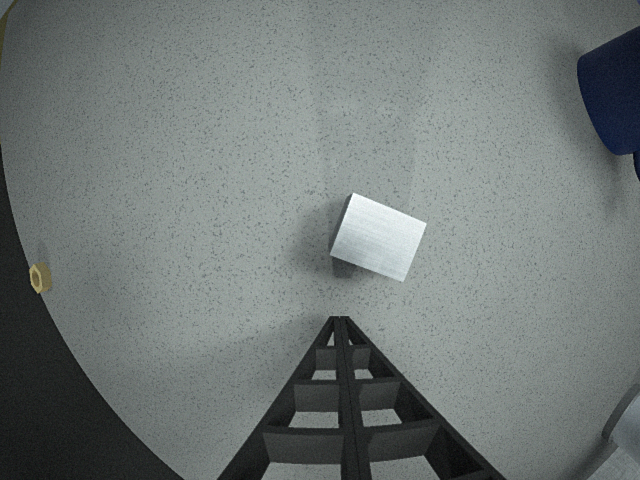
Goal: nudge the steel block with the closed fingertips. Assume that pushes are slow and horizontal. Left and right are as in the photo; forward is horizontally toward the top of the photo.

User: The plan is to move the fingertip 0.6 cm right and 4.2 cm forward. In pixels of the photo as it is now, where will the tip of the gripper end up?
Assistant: [353, 225]

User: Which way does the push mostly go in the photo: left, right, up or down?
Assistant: up

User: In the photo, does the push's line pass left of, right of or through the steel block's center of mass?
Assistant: Left of it

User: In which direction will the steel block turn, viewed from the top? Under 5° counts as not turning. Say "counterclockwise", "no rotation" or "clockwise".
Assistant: clockwise
